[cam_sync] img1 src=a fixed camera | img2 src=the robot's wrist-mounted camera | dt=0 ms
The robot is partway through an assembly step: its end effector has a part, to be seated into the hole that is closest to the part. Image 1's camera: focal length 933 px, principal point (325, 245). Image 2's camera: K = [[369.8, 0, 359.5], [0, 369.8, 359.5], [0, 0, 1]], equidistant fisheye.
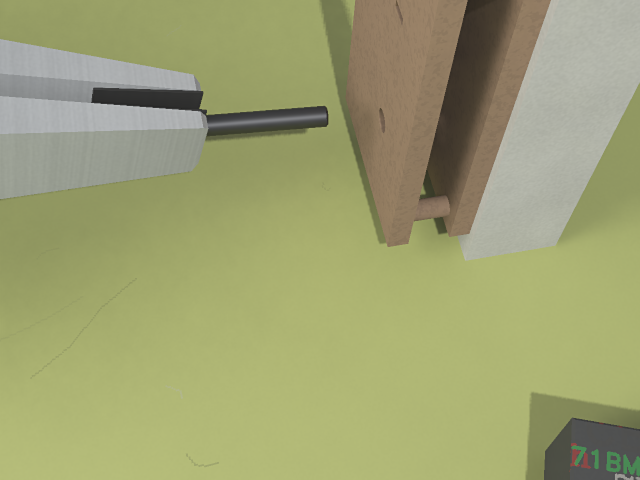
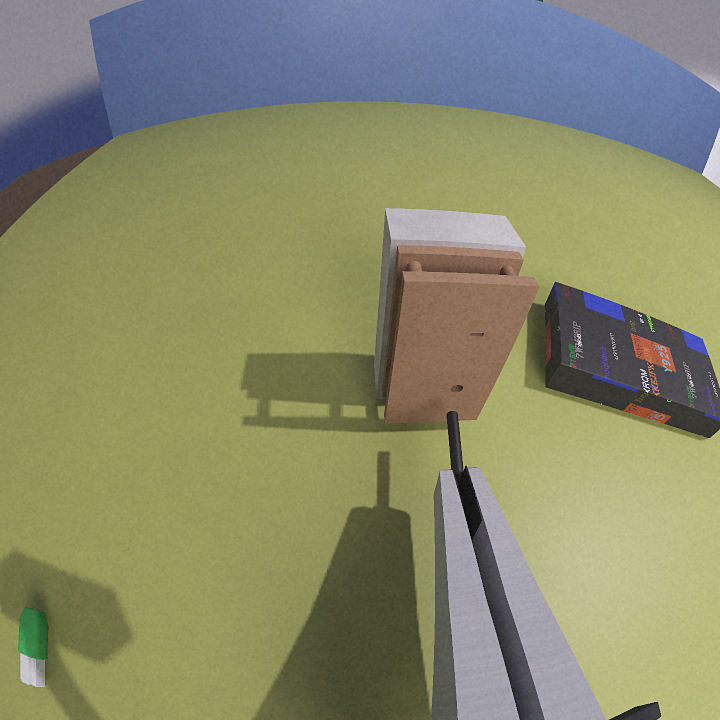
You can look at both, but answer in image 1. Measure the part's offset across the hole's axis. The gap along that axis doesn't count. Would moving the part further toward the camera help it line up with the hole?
Yes
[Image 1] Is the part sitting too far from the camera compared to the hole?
Yes
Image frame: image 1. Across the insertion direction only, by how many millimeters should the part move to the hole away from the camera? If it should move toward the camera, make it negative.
-3.2 mm
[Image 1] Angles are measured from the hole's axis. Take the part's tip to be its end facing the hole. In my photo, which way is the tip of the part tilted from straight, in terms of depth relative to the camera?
Toward the camera
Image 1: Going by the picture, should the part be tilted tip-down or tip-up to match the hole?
tip-up
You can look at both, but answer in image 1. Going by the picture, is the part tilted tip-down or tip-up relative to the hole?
tip-down
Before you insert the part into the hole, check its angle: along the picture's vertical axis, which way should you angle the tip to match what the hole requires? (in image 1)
Up
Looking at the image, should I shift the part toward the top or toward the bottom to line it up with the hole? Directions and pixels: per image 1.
Shift it toward the bottom of the image.
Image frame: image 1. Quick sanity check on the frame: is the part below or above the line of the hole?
Above
